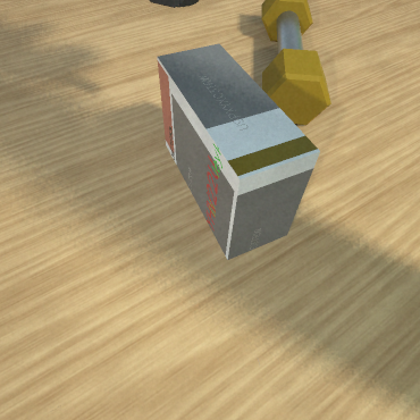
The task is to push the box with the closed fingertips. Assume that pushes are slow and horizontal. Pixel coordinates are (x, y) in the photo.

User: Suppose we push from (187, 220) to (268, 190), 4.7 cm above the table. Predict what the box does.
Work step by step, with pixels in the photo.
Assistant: In the photo, it goes mostly right.
The center of mass is at (223, 147). Projected to the push's height, it's at (224, 137).
The push's line passes below the center of mass.
Pushing right, below the center of mass, turns it counterclockwise.
Answer: It slides, and turns counterclockwise by about 25° (seen from above).
